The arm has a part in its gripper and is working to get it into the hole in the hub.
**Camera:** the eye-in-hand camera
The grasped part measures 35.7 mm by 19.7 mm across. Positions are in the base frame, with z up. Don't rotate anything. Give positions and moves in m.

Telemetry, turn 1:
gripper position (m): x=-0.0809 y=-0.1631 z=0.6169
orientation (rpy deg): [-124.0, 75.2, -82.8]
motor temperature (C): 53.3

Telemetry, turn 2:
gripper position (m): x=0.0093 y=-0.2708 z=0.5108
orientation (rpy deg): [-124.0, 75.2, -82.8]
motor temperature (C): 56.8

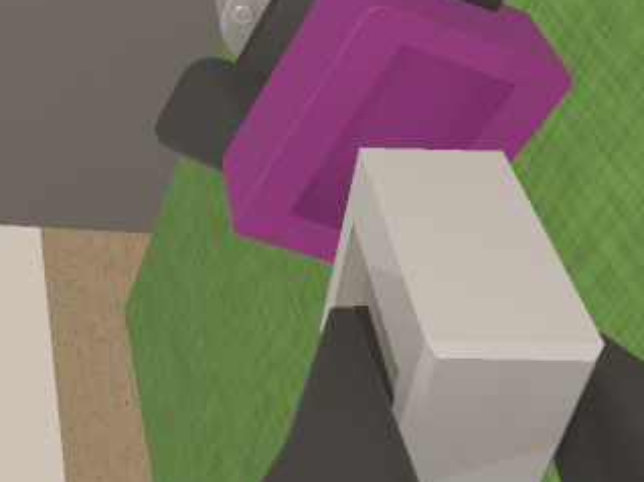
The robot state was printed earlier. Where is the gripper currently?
x=0.0093 y=-0.2708 z=0.5108
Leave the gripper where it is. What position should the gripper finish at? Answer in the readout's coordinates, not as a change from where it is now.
x=0.0093 y=-0.2708 z=0.5108
